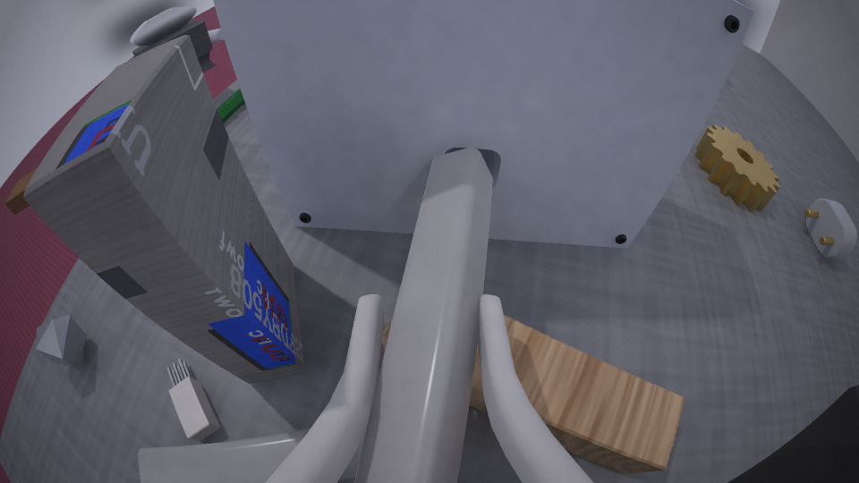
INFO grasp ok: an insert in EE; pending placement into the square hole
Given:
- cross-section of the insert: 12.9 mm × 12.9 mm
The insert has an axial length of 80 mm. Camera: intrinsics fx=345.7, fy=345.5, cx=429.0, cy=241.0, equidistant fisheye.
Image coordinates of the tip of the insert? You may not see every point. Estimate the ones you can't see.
(462, 171)
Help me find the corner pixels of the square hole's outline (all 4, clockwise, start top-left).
(443, 146), (502, 150), (495, 192), (442, 188)
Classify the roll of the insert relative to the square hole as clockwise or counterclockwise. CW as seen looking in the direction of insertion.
counterclockwise
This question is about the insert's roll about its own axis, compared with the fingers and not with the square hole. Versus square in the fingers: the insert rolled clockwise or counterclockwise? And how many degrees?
27 deg counterclockwise
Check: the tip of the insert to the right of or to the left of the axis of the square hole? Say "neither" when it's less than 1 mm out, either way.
left
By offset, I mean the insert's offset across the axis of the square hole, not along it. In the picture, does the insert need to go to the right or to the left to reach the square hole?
It needs to go to the right.
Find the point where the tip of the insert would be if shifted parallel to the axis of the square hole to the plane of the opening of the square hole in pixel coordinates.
(462, 164)
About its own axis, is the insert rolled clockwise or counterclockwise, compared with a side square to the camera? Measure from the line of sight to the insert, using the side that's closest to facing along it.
counterclockwise
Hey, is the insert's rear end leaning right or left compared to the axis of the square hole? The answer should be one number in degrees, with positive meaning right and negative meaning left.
-5
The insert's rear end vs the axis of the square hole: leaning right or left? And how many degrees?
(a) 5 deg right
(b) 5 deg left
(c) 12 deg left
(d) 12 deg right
b
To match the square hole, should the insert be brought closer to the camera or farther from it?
Farther
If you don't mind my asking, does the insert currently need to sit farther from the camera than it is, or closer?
farther
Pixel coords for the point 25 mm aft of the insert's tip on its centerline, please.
(449, 251)
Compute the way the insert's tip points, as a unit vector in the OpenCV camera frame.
[0.17, -0.79, 0.59]
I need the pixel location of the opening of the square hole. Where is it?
(471, 170)
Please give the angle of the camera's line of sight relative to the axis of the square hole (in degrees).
41
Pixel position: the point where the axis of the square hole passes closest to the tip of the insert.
(471, 177)
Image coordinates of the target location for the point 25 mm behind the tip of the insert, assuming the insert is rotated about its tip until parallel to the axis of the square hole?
(460, 252)
